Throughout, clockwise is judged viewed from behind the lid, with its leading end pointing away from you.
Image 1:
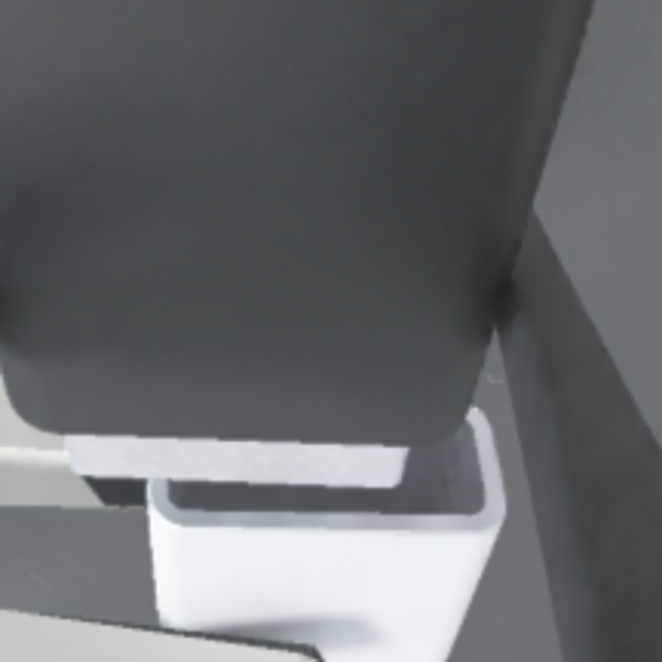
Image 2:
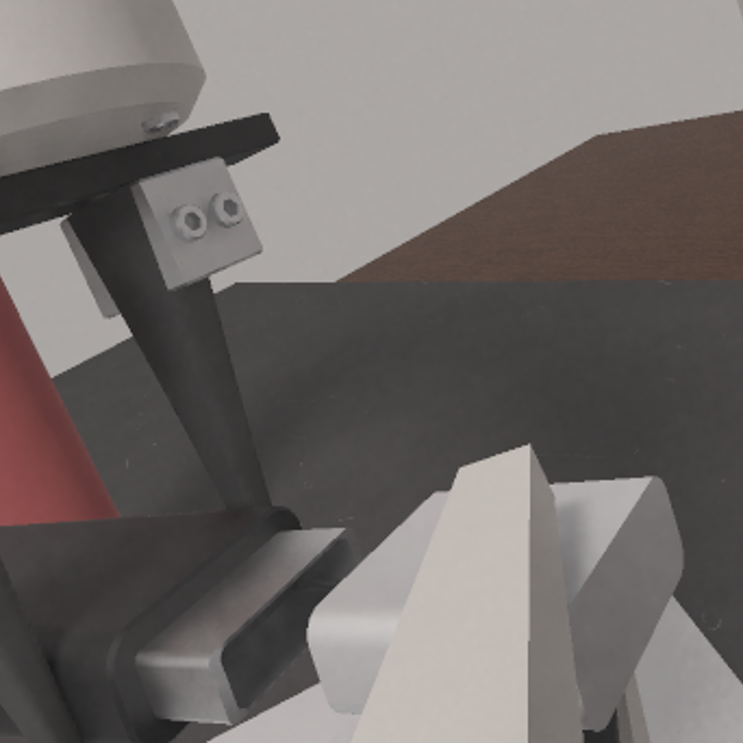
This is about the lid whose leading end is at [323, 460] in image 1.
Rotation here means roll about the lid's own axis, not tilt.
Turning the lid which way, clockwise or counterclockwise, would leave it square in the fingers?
Counterclockwise
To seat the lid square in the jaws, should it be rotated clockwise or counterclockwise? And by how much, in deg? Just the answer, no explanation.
13° counterclockwise
